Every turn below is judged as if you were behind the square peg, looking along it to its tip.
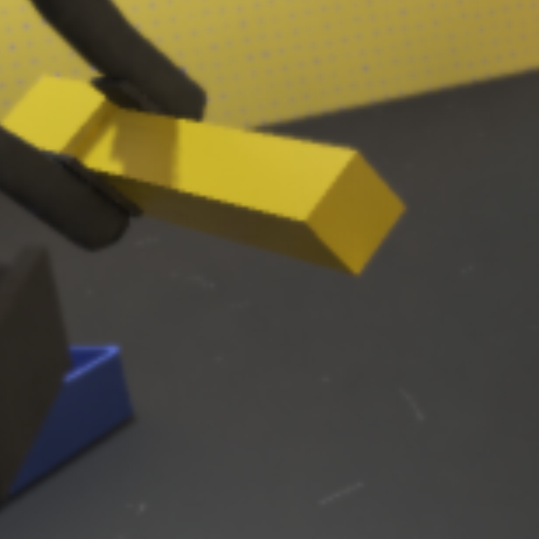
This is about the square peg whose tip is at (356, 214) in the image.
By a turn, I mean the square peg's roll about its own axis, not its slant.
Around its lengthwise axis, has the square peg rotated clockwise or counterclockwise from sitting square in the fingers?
Counterclockwise
